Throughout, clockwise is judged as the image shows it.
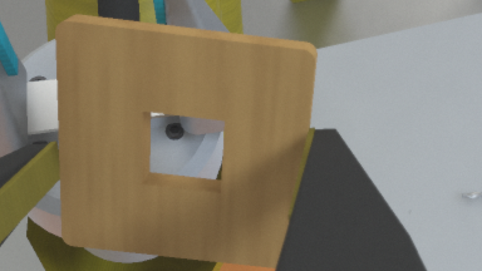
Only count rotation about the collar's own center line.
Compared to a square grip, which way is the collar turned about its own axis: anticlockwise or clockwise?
clockwise
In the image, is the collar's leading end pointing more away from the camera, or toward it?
away
